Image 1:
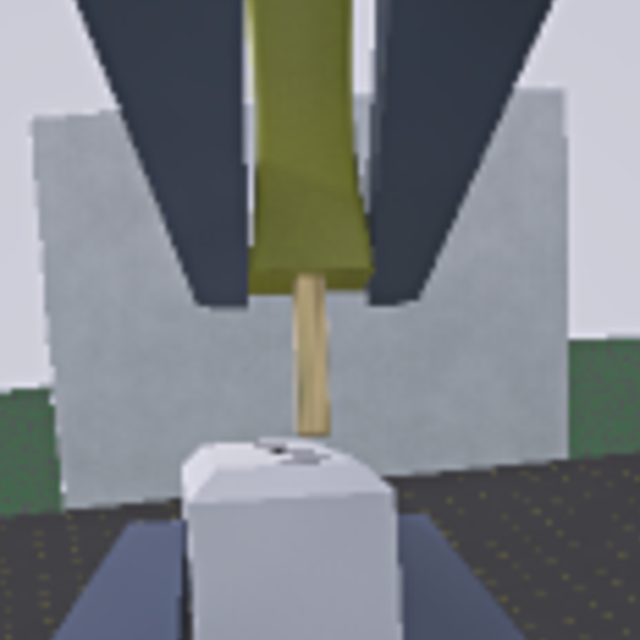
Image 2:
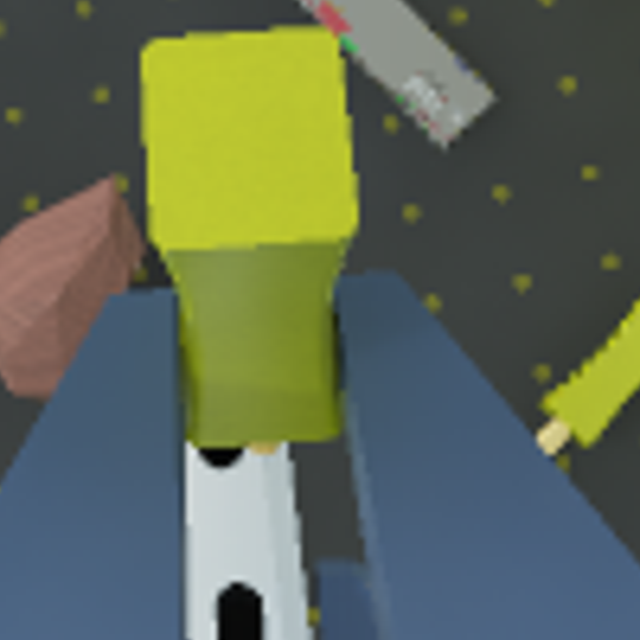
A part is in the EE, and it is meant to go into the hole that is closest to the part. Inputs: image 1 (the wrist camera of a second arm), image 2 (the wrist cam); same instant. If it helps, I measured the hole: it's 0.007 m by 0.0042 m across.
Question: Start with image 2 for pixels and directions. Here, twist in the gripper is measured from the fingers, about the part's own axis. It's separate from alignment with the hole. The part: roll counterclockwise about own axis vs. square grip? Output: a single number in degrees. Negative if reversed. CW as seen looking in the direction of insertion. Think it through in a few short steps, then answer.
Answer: Across its leading end, its midline runs from (243, 425) to (281, 422)
Square in the fingers, that would run from (243, 425) to (281, 422)
So it's rolled about 0°
=> 0

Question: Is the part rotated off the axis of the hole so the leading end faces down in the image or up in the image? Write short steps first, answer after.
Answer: Leading end at (262, 423)
50 mm back along its center line: (248, 154)
If it were straight, that would be at (232, 240)
The difference has a component of 86.9 px up in the image
At about 15.1 px/mm, that's 86.9 / 15.1 = 5.8 mm
Its back end leans asin(5.8 / 50) = 7° that way, so its leading end points down in the image
=> Down

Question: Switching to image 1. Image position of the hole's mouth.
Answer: (276, 443)

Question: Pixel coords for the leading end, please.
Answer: (313, 436)

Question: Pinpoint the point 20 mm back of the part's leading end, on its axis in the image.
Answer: (306, 244)

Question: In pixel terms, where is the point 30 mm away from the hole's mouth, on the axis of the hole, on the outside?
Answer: (259, 150)

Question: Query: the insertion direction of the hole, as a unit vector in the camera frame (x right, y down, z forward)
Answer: [0.06, 0.99, 0.11]

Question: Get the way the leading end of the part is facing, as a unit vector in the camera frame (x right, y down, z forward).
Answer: [0.03, 1.00, 0.00]

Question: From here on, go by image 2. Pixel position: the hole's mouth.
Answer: (219, 430)

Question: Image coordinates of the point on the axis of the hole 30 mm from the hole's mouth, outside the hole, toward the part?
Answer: (194, 339)

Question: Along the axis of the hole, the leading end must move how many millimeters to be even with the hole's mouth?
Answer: 0.5 mm

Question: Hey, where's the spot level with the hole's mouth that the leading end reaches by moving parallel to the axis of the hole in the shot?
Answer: (262, 424)

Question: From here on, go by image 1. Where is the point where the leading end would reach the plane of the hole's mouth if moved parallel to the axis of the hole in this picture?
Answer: (314, 441)
